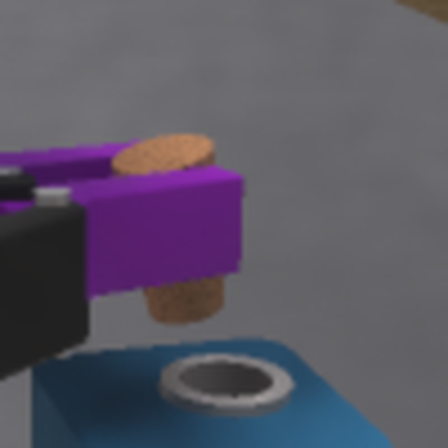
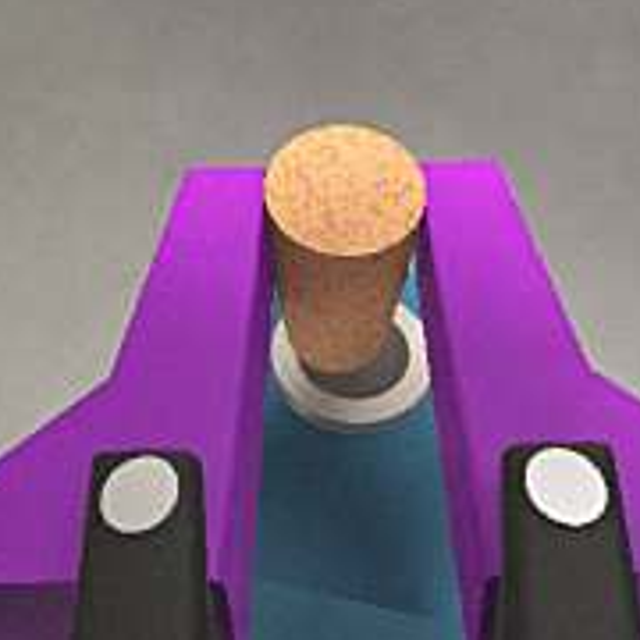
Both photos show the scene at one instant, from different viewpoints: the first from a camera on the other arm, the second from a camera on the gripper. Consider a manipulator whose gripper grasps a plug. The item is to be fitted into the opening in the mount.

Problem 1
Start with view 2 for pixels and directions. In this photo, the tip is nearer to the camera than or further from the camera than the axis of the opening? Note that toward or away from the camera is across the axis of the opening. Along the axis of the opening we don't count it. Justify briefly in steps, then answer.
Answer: View 2: tip at (336, 322), opening at (352, 349)
View 1: tip at (187, 307), opening at (226, 379)
Let g be the gap along the axis, d the offset away from view 2's camera, and s the offset to the right in view 2
s ≈ -2.2 mm
In view 2 it looks 2.7 mm out along the axis: 0.64 g + 0.77 d + 0.01 s = 2.7
In view 1 it looks 10.8 mm out along the axis: 0.92 g + 0.18 d - 0.34 s = 10.8
Solving: g = 12.2 mm, d = -6.6 mm
Final answer: Nearer
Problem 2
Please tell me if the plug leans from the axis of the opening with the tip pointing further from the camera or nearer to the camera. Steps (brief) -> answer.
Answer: If it were straight, the plug would be seen about 41° from end-on
It's seen about 29° from end-on
Its top leans 41 - 29 = 12° nearer to the camera, so its tip points further from the camera
Final answer: Further
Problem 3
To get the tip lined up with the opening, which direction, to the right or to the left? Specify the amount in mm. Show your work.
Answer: Tip at (336, 322), opening at (352, 349)
Gap along the axis ≈ 12.1 mm
Pushed straight in, it lands at (331, 391)
Its miss has a component of 17.8 px to the left
Scale that way ≈ 7.92 px/mm
Offset = 17.8 / 7.92 = 2.2 mm
Final answer: Right, 2.2 mm
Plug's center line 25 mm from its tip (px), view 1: (162, 155)
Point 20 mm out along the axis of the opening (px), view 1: (235, 258)
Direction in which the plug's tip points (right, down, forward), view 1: [0.19, 0.84, 0.51]
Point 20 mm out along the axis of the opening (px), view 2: (362, 232)
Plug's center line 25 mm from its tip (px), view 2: (344, 187)
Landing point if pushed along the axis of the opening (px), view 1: (182, 378)
